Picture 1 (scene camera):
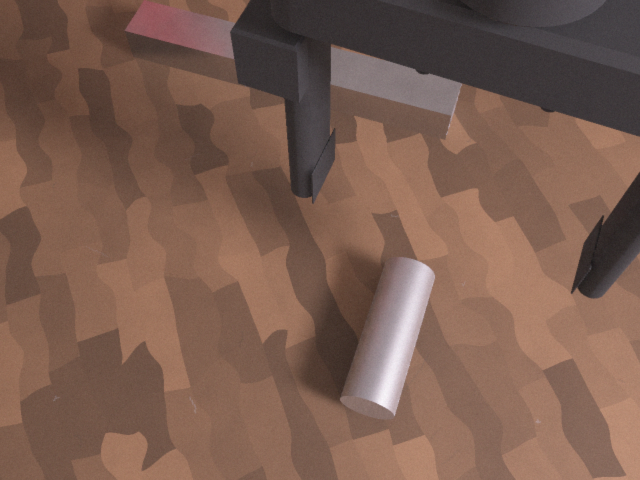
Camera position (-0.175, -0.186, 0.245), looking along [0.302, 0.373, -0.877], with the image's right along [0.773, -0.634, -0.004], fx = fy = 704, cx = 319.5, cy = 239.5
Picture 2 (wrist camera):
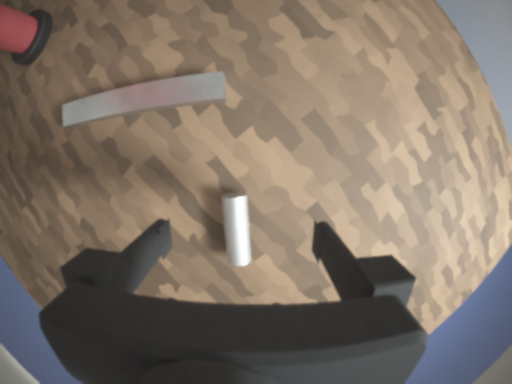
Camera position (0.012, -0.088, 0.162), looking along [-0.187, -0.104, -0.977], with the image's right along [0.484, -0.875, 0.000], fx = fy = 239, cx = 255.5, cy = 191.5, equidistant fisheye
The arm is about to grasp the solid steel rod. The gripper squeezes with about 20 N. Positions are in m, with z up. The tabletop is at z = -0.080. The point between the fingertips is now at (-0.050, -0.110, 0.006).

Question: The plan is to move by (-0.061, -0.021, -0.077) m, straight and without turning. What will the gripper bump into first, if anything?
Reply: Nothing

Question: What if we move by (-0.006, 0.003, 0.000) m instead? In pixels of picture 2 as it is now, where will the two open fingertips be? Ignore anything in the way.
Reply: (164, 237) and (305, 241)

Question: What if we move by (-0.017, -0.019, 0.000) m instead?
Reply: (185, 262) and (320, 263)
